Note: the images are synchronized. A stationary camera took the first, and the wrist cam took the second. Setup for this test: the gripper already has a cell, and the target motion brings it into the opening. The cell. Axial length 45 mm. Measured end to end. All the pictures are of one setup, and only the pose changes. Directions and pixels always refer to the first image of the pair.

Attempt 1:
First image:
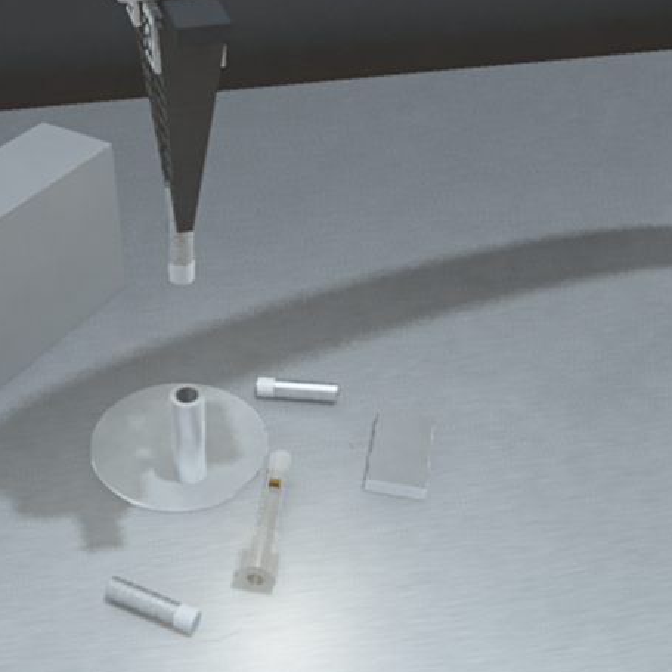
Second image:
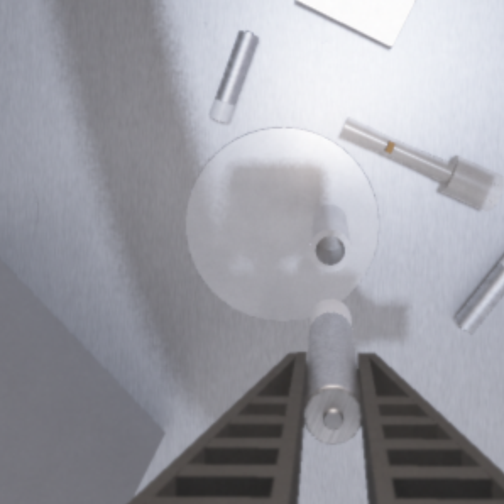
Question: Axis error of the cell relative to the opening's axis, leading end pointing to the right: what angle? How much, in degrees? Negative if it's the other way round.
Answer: 0
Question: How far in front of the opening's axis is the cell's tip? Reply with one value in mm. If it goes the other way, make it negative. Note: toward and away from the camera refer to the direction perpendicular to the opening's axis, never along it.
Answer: -0.1
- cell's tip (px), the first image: (182, 277)
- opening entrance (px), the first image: (187, 395)

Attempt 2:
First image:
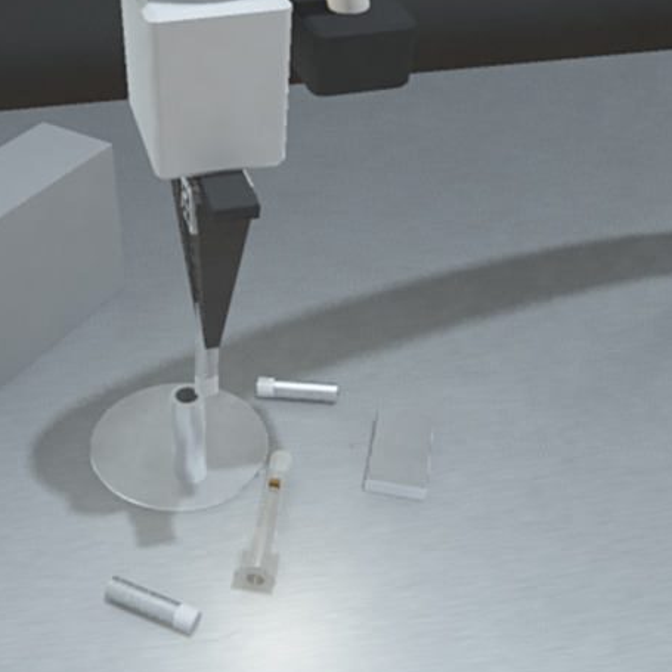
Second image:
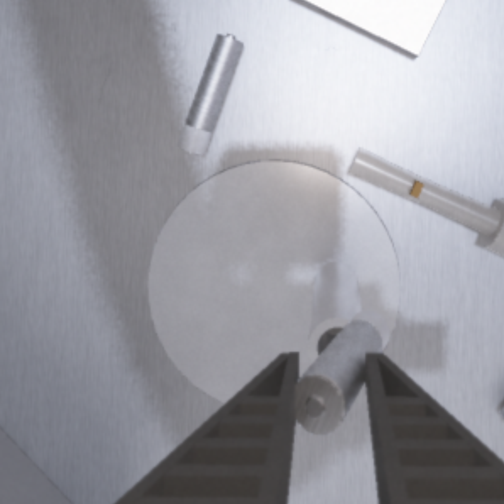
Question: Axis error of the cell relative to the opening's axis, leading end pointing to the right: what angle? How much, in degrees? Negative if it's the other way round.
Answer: -3
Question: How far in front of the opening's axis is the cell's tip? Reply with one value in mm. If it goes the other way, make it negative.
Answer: 6.4
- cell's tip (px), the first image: (206, 392)
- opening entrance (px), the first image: (187, 395)
